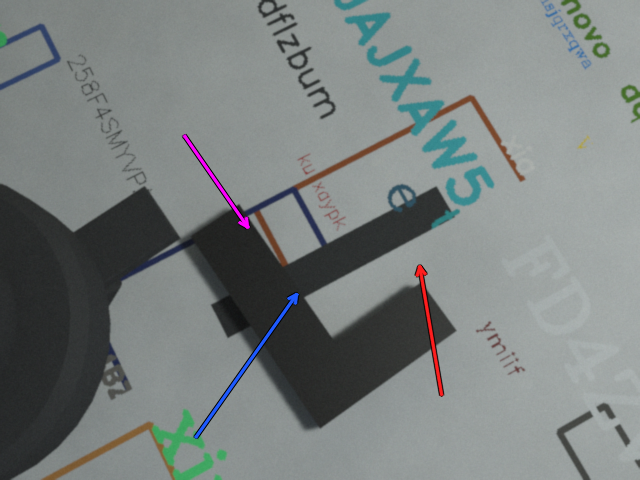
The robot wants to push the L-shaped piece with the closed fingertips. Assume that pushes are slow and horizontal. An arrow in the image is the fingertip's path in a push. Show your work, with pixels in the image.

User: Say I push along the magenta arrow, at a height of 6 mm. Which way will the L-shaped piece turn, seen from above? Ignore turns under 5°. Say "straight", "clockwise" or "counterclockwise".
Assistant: Center of mass: (315, 321)
Path: (184, 135) to (247, 226)
Looking along the push, its line passes 1 mm right of the center of mass.
That leaves almost no lever to turn it.
Answer: straight
